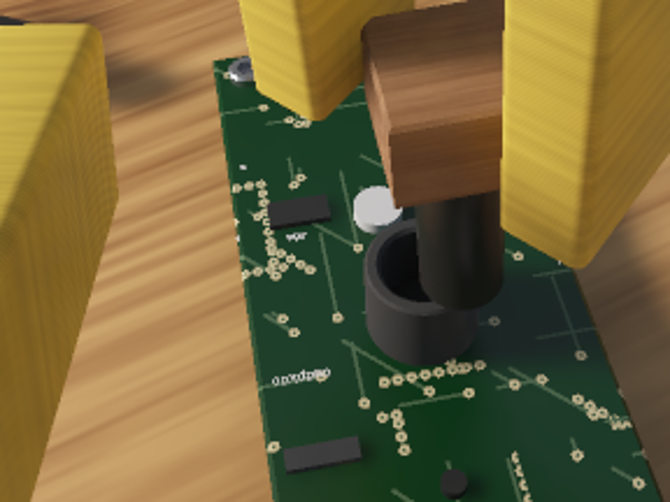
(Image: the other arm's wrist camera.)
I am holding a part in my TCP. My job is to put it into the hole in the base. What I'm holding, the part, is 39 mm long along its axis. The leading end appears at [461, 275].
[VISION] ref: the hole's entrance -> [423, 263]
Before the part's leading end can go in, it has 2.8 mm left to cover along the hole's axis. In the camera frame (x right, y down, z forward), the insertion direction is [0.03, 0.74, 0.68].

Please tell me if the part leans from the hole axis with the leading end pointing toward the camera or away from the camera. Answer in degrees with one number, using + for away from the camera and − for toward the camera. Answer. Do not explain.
-0.2
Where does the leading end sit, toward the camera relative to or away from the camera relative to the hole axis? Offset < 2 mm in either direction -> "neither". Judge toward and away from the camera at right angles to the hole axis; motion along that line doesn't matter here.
Toward
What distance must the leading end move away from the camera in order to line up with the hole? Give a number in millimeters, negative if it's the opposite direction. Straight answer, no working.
3.6
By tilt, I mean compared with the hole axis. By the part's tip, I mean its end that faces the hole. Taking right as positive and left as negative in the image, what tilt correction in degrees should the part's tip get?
-2.9°
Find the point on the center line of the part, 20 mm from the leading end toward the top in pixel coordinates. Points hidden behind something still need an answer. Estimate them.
[458, 172]
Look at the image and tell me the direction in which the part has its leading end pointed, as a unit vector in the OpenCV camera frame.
[0.08, 0.74, 0.67]
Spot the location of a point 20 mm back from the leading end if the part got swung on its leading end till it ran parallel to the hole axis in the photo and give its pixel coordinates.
[466, 173]
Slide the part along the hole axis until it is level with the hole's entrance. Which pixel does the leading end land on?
[461, 288]
